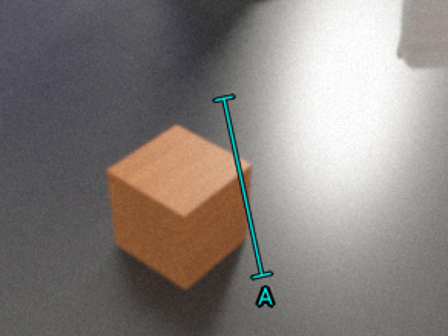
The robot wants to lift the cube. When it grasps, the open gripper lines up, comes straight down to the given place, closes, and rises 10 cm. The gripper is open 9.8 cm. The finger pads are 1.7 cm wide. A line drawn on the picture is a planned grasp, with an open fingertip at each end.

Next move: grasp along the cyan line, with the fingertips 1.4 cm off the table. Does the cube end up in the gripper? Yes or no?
No
